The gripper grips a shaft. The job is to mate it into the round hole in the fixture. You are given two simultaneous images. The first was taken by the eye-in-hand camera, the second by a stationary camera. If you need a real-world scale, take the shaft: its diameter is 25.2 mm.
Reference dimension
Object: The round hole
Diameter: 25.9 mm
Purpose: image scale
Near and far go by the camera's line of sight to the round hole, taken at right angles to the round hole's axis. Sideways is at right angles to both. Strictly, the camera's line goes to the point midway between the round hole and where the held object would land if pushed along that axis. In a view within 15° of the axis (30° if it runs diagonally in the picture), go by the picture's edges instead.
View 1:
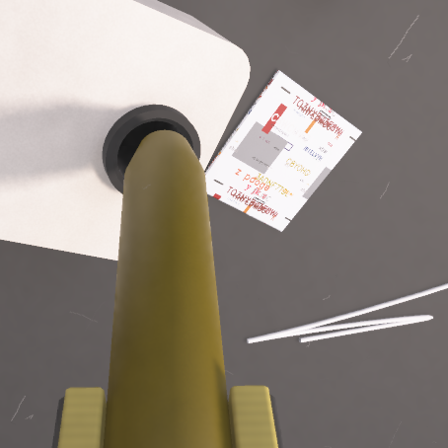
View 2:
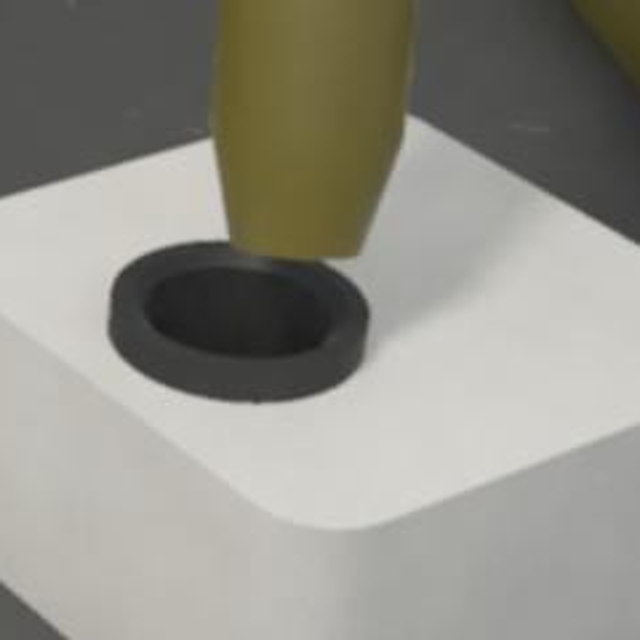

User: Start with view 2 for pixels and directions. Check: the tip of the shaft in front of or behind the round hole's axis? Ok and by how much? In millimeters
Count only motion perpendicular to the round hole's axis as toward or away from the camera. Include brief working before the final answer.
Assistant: View 2: tip at [294, 248], round hole at [240, 302]
View 1: tip at [164, 152], round hole at [154, 157]
Let g be the gap along the axis, d the offset away from view 2's camera, and s the offset to the right in view 2
s ≈ 6.3 mm
In view 2 it looks 7.8 mm out along the axis: 0.87 g + 0.49 d = 7.8
In view 1 it looks 3.7 mm across the axis (right is positive): -0.99 d + 0.13 s = 3.7
Solving: g = 10.6 mm, d = -2.9 mm
=> in front, 2.9 mm

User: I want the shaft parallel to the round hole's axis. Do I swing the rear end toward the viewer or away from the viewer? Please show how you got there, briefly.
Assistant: If it were straight, the shaft would be seen about 62° from end-on
It's seen about 81° from end-on
Its rear end leans 81 - 62 = 19° away from the viewer, so its tip points toward the viewer
=> toward

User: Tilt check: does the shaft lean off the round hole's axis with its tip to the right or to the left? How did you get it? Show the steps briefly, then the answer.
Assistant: Tip at [294, 248]
20 mm back along its center line: [310, 93]
If it were straight, that would be at [313, 108]
The difference has a component of 4.9 px to the left
At about 7.86 px/mm, that's 4.9 / 7.86 = 0.6 mm
Its rear end leans asin(0.6 / 20) = 2° that way, so its tip points to the right
=> right
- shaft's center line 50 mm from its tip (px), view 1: [165, 262]
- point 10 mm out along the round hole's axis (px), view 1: [162, 170]
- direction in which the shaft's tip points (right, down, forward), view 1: [-0.01, -0.69, 0.72]
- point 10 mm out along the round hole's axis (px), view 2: [248, 236]
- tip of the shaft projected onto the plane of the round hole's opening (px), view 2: [285, 318]
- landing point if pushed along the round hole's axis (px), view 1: [155, 139]

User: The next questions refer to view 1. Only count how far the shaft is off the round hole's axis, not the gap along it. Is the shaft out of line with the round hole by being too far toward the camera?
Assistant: Yes

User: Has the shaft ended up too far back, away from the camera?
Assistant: No

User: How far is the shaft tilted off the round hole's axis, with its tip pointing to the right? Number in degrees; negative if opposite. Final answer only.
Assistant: 19

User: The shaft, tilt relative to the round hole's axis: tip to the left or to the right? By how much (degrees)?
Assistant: right, 19 degrees
